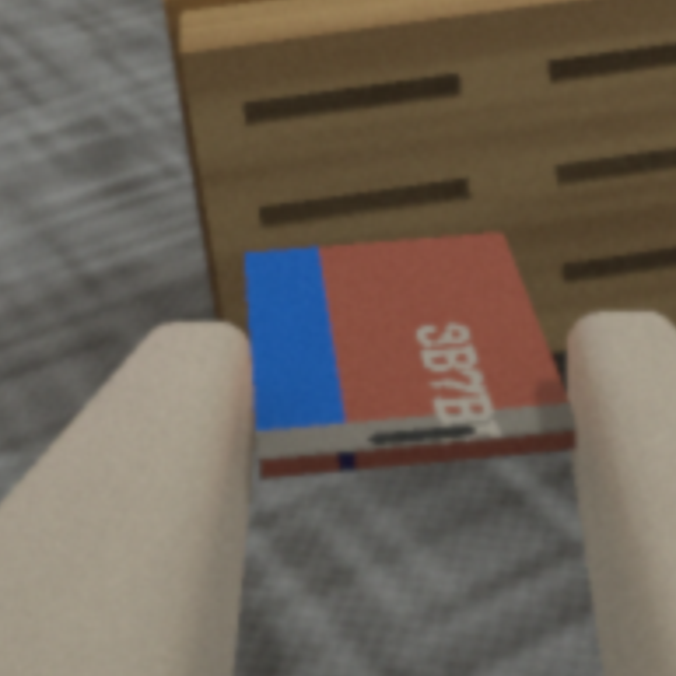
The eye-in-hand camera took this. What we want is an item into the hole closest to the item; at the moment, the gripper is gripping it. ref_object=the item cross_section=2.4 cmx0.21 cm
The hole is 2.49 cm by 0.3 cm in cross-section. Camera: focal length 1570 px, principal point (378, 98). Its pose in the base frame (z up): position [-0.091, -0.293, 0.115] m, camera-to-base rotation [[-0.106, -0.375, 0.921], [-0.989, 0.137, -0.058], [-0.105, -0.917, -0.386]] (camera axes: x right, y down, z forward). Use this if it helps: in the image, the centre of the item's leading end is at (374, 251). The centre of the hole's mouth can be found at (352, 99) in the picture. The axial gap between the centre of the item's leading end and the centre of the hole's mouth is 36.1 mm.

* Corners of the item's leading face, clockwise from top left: (244, 252), (502, 231), (502, 251), (246, 272)
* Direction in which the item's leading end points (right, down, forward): [-0.11, -0.38, 0.92]
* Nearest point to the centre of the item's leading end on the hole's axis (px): (388, 245)
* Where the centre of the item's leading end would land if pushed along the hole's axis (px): (341, 104)
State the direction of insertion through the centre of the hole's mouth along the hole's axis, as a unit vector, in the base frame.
[1.00, 0.00, 0.00]
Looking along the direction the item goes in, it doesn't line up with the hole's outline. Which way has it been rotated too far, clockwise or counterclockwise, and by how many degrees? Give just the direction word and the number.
clockwise 4
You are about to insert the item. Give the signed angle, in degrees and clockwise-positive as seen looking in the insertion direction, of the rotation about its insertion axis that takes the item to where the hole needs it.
-4°
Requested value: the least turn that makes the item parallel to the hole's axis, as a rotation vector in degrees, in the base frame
[0, 0, 0]
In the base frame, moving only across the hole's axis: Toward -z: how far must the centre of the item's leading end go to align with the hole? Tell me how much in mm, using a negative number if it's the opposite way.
0
